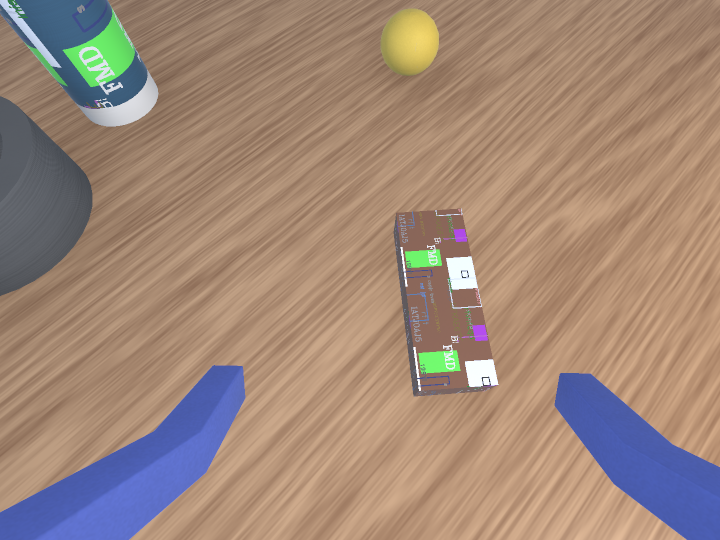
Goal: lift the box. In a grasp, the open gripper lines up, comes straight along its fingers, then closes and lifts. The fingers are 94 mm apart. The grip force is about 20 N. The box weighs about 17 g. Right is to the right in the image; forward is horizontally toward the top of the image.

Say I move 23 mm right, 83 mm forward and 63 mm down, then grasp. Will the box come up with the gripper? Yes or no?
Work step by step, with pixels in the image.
Open fingertips: (337, 241) and (513, 243)
Their height above the table: 13 mm
Way in: clear.
The fingers overlap it by 15 mm from their tips.
Width at the pads: 36 mm
Once gripped, the pads press on it about 5° from head-on.
Weight: about 17 g
Center of mass: (438, 297)
The pads can hold that.
Answer: Yes

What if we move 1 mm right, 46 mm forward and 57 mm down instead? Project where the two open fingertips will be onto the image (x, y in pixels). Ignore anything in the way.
(291, 302) and (486, 306)

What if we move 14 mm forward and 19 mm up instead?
(231, 320) and (577, 327)

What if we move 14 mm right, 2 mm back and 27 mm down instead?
(303, 399) and (563, 405)
